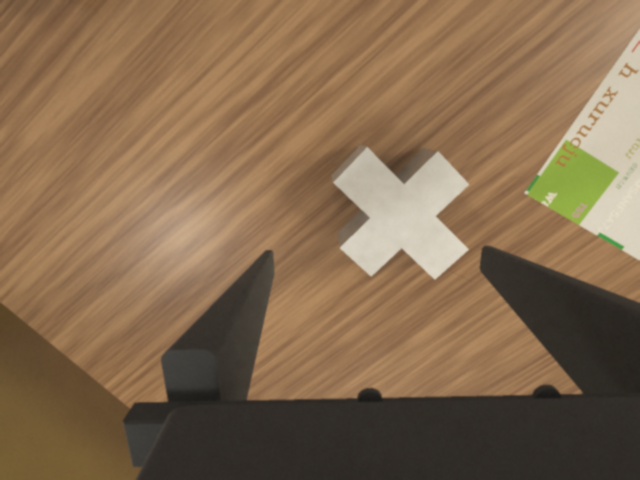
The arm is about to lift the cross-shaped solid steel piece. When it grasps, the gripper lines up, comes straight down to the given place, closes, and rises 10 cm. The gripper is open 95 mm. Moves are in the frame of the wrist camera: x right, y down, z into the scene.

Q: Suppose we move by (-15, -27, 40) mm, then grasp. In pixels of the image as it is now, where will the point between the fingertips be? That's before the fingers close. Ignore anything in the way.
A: (340, 208)

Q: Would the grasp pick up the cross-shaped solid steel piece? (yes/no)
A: no
